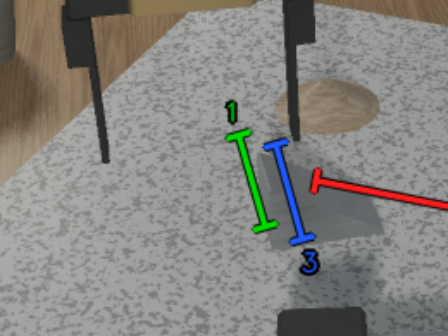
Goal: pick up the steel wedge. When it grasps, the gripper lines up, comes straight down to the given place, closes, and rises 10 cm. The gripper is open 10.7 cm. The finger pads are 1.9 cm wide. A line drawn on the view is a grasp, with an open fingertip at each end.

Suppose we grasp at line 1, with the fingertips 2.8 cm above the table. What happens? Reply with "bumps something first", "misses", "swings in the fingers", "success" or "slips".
slips
